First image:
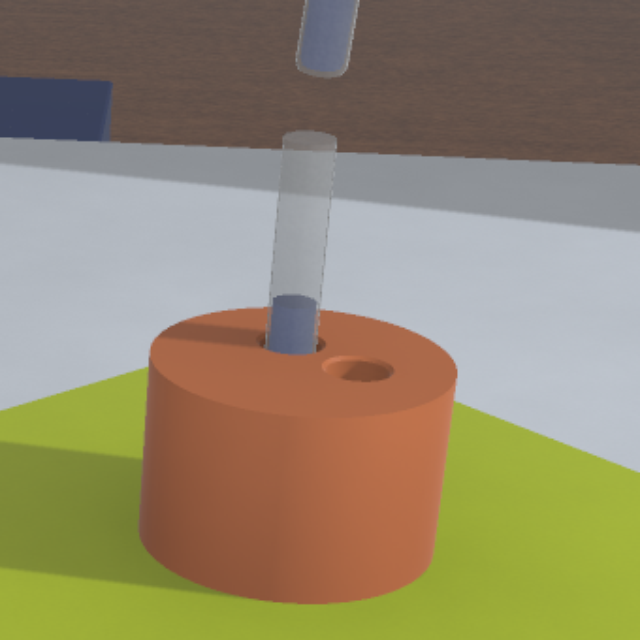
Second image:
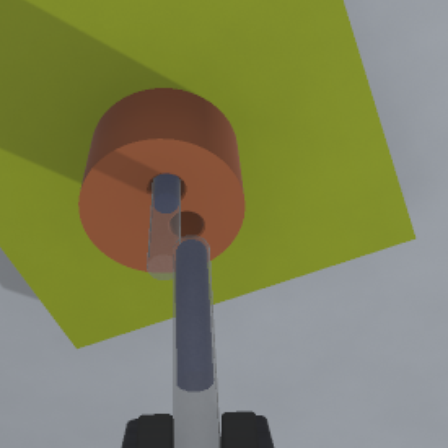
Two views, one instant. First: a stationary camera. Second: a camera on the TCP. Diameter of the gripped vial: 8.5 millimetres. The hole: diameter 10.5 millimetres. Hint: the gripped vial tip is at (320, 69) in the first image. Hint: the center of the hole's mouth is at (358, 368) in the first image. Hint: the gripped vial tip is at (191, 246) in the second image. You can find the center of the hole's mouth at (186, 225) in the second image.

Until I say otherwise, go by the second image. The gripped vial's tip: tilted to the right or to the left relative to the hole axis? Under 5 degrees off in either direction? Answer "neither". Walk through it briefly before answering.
Tip at (191, 246)
30 mm back along its center line: (194, 356)
If it were straight, that would be at (192, 343)
The difference has a component of 1.7 px to the right
At about 5.05 px/mm, that's 1.7 / 5.05 = 0.3 mm
Its back end leans asin(0.3 / 30) = 1° that way, so its tip points to the left
Answer: neither
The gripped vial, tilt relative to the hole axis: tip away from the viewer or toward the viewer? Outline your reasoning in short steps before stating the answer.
Tip at (191, 246)
30 mm back along its center line: (194, 356)
If it were straight, that would be at (192, 343)
The difference has a component of 13.9 px away from the viewer
At about 3.52 px/mm, that's 13.9 / 3.52 = 3.9 mm
Its back end leans asin(3.9 / 30) = 7° that way, so its tip points toward the viewer
Answer: toward
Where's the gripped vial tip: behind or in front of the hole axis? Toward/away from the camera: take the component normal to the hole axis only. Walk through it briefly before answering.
The second image: tip at (191, 246), hole at (186, 225)
The first image: tip at (320, 69), hole at (358, 368)
Let g be the gap along the axis, d the offset away from the second image's camera, and s the offset to the right in the second image
s ≈ 1.3 mm
In the second image it looks 4.8 mm out along the axis: 0.61 g + 0.79 d = 4.8
In the first image it looks 48.3 mm out along the axis: 0.93 g - 0.32 d + 0.17 s = 48.3
Solving: g = 42.5 mm, d = -26.7 mm
Answer: in front
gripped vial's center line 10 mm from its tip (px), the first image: (330, 10)
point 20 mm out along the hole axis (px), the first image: (371, 250)
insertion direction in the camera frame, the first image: [-0.01, 0.89, 0.45]
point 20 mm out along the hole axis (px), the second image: (186, 269)
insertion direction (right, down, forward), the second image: [-0.05, -0.54, 0.84]
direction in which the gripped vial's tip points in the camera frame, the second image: [-0.06, -0.64, 0.76]
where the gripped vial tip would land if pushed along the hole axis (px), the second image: (190, 151)
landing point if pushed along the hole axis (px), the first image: (297, 312)
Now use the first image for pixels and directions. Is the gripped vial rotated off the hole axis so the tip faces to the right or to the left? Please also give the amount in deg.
4 degrees left
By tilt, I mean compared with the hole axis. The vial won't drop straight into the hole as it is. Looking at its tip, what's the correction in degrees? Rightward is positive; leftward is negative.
+4°
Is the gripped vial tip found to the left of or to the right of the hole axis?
left
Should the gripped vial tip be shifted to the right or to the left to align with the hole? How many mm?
10.9 mm right
